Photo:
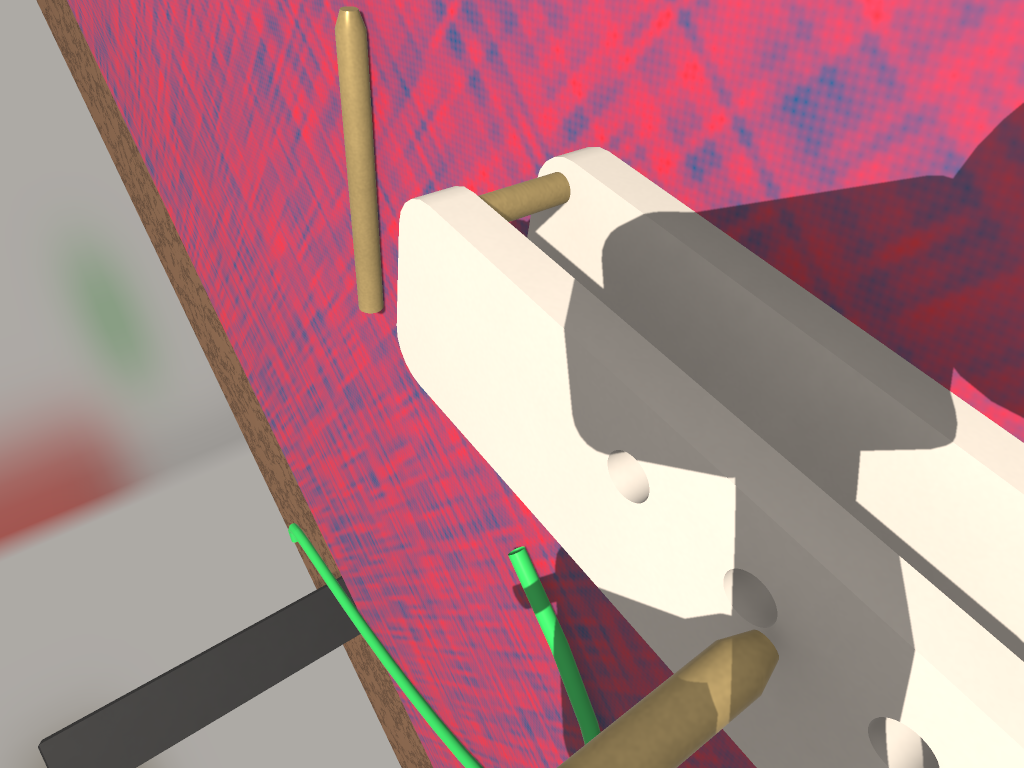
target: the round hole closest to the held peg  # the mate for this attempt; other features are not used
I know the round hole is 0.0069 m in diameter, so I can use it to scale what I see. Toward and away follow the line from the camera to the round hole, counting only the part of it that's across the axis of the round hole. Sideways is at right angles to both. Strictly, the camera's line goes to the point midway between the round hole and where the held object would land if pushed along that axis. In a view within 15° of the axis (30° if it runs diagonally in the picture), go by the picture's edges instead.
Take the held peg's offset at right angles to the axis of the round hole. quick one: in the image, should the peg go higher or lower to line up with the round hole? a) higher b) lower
a
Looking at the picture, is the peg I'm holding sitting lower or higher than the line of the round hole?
lower
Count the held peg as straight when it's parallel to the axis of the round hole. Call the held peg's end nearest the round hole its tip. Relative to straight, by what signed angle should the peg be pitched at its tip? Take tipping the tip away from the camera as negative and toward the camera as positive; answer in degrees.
-12°
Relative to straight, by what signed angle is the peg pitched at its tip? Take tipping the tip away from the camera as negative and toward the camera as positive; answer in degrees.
+12°
